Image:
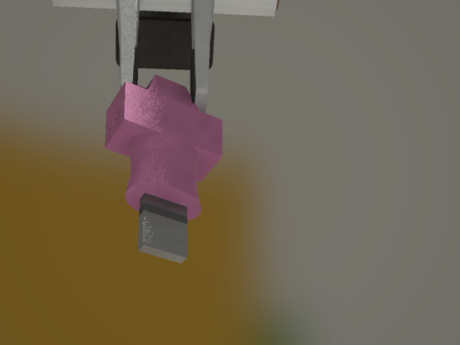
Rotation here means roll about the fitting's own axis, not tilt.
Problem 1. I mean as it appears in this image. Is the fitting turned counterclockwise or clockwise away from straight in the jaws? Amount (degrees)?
clockwise, 26°
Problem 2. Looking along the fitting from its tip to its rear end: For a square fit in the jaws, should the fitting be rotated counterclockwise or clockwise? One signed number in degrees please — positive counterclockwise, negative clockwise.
26
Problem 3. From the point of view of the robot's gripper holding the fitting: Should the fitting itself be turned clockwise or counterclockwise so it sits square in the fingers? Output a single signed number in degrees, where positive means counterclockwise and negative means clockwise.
-26
